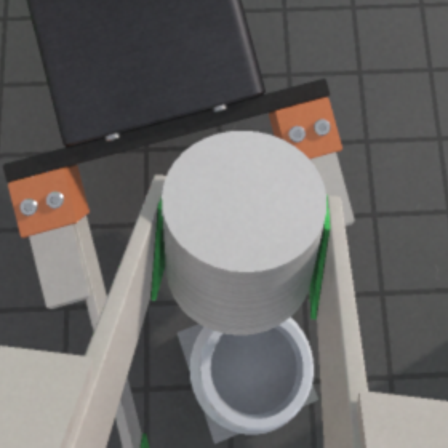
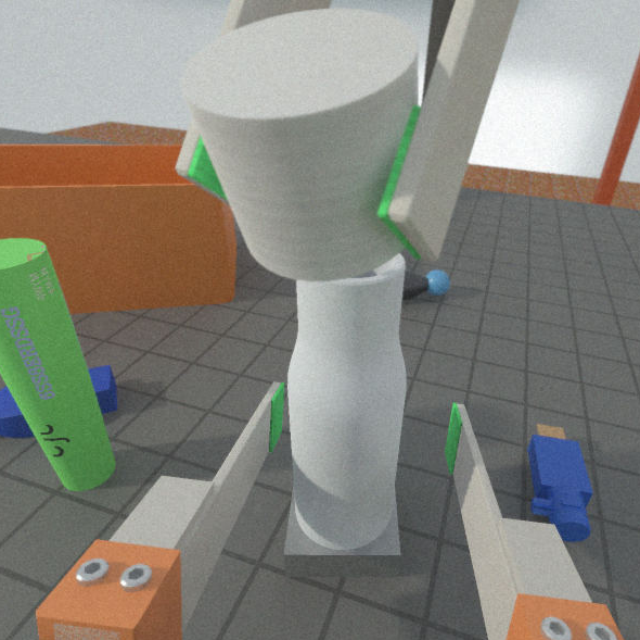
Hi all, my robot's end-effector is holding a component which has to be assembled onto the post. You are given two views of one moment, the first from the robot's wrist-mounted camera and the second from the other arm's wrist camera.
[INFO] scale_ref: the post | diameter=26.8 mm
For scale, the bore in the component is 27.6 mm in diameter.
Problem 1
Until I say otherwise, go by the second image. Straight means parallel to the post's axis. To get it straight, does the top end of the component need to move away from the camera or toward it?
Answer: Away

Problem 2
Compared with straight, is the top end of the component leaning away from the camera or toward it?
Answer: Toward

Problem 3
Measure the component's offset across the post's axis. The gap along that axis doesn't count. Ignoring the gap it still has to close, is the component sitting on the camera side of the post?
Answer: Yes

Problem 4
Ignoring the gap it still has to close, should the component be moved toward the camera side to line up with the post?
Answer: No

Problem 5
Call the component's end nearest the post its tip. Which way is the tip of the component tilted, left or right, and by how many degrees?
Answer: Right, 9 degrees

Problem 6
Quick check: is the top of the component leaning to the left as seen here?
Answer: Yes.

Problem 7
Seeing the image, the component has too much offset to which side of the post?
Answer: The left

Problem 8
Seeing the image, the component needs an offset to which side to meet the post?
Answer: The right

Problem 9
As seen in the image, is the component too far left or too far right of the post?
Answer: Too far left
